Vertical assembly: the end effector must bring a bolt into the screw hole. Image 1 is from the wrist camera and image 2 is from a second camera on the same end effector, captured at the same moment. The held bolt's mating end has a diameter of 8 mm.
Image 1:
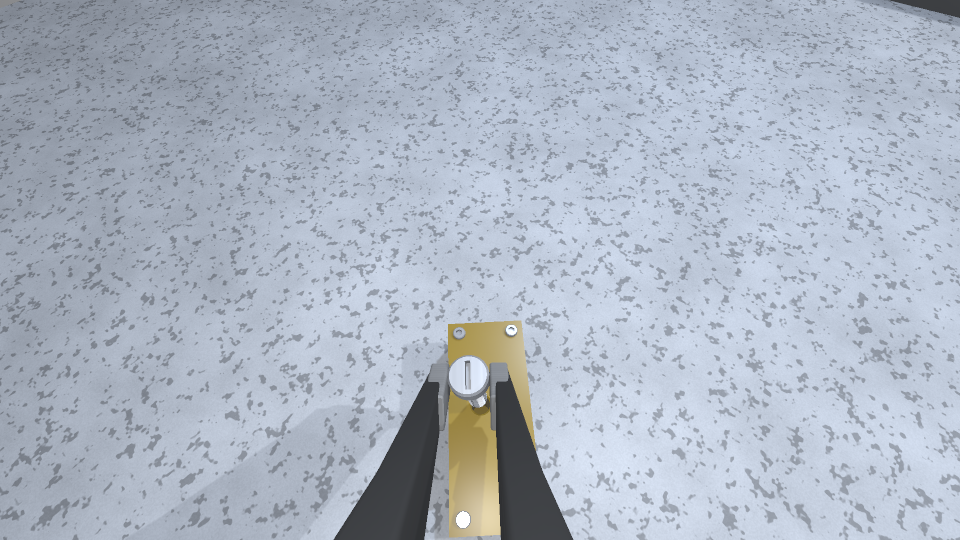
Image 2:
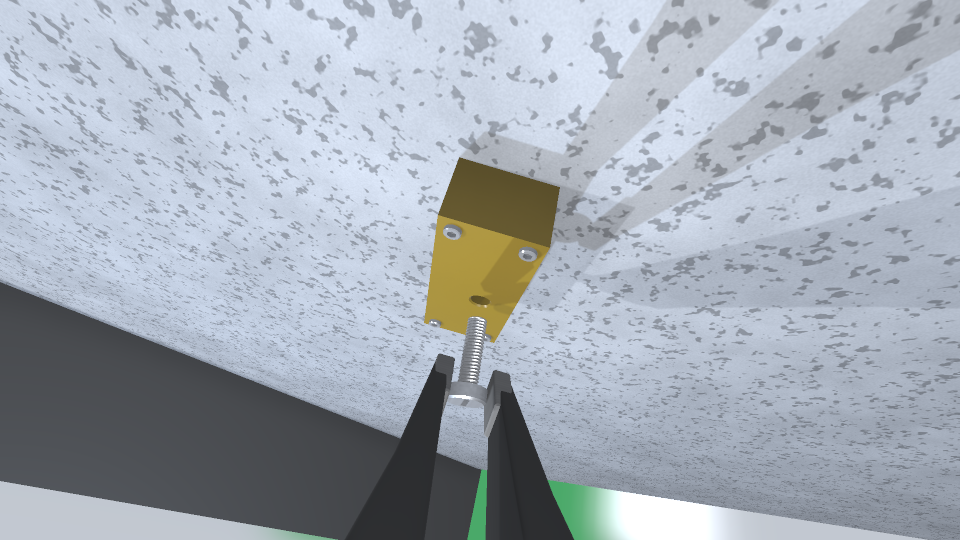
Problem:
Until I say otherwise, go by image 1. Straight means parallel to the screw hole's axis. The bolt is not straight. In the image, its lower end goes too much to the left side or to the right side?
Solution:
right
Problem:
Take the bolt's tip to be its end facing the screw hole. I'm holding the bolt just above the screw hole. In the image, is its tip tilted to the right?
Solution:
Yes
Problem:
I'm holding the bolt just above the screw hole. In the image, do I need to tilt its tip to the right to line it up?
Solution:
No
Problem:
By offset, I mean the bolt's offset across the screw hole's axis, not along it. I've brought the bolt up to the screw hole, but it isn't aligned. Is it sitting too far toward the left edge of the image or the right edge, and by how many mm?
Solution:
The left edge, 1.0 mm
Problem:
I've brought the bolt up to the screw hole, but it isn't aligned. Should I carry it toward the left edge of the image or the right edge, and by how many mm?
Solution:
The right edge, 1.0 mm
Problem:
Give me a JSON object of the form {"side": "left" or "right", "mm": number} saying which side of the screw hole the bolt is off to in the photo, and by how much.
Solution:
{"side": "left", "mm": 1.0}
